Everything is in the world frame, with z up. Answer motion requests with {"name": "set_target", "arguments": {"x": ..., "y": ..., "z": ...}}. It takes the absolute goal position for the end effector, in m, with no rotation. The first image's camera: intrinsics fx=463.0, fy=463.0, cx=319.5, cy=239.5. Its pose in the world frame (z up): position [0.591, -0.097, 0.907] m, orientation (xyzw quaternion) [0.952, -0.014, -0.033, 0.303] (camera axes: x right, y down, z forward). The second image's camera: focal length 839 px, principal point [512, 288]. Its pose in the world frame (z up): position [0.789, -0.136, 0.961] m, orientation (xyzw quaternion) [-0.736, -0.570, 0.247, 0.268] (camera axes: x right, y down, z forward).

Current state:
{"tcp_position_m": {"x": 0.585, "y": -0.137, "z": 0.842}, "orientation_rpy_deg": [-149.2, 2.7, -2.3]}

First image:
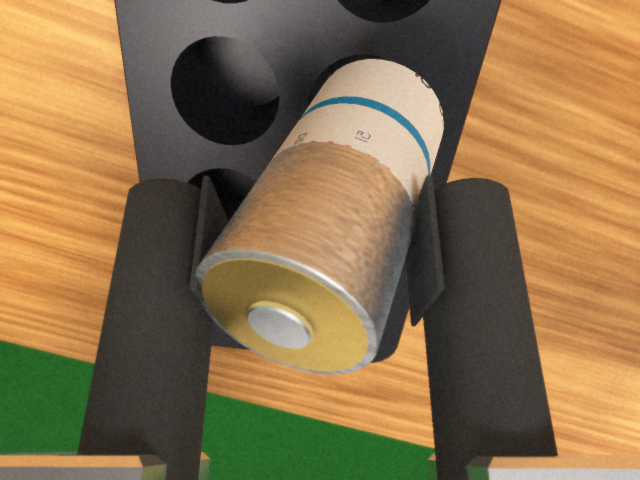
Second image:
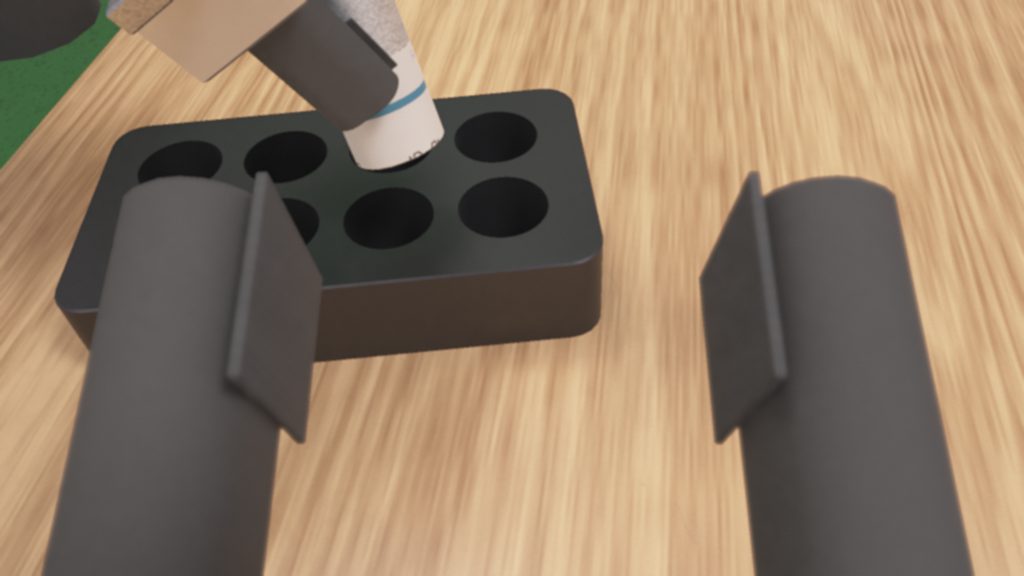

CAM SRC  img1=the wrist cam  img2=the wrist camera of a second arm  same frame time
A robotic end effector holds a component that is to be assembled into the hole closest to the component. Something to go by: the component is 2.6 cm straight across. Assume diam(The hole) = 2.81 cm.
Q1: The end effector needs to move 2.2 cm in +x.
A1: {"name": "set_target", "arguments": {"x": 0.607, "y": -0.137, "z": 0.842}}
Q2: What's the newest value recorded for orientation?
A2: [-149.2, 2.7, -2.3]
